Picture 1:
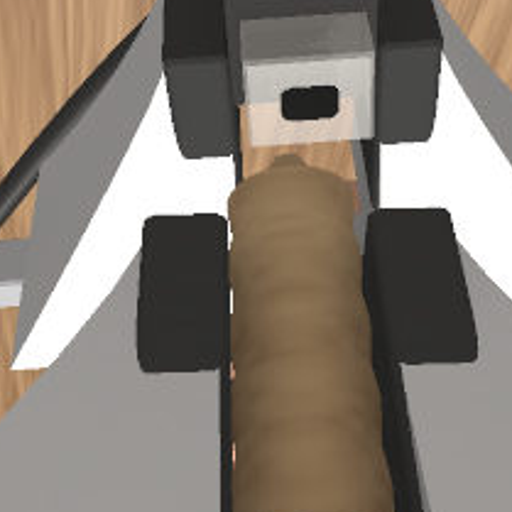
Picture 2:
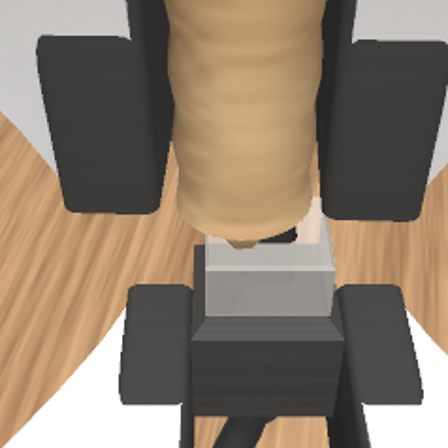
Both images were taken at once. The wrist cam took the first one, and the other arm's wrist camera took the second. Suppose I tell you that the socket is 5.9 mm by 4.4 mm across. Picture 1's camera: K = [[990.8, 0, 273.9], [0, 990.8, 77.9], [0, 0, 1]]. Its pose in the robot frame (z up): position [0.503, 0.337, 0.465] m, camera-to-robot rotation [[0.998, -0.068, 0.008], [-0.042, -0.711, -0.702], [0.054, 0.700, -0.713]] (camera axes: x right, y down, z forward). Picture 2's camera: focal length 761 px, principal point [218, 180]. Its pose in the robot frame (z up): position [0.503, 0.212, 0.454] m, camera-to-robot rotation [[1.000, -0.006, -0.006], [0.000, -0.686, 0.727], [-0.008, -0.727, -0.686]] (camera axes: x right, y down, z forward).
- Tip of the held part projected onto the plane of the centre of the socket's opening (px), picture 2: [243, 262]
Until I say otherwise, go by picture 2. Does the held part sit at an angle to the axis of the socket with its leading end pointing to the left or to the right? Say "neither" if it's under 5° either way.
neither
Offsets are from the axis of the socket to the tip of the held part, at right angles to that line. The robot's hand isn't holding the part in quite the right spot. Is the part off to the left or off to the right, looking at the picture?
It's off to the left.
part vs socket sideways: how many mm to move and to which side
2 mm, right
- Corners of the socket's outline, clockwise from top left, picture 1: [279, 88], [339, 84], [339, 117], [281, 122]
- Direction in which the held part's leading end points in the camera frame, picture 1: [-0.04, -0.67, 0.74]
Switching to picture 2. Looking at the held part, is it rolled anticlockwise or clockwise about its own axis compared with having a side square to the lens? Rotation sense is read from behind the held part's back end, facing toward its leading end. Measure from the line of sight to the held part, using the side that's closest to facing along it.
Anticlockwise
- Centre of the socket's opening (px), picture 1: [310, 103]
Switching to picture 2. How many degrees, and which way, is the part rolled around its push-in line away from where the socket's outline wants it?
6° counterclockwise.
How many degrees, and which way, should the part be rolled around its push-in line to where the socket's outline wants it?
6° clockwise.
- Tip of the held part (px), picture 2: [243, 243]
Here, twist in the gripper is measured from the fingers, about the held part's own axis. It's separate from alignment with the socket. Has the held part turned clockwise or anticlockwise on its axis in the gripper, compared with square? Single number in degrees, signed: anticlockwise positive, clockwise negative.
9
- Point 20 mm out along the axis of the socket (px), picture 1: [330, 258]
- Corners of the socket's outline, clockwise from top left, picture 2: [238, 214], [294, 214], [298, 243], [239, 243]
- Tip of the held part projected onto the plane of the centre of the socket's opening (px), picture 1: [285, 141]
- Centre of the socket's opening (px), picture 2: [267, 228]
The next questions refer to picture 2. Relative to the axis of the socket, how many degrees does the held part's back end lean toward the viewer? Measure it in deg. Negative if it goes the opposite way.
3
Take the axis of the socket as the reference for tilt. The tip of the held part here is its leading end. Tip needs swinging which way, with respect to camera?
Toward the camera.
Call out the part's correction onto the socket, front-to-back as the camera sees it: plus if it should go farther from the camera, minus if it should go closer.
+5 mm
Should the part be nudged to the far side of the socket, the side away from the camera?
Yes
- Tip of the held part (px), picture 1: [287, 159]
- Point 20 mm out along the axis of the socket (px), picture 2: [277, 56]
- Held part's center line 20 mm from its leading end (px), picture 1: [299, 330]
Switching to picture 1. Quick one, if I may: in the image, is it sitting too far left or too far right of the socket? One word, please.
left
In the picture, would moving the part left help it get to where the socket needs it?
No
